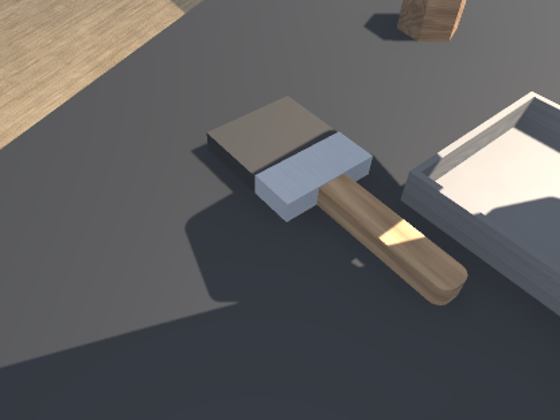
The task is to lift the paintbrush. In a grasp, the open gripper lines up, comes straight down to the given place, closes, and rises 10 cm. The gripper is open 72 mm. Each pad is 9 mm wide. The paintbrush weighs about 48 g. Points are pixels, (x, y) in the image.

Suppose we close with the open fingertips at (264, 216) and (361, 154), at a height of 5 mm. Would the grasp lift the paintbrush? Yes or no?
Yes
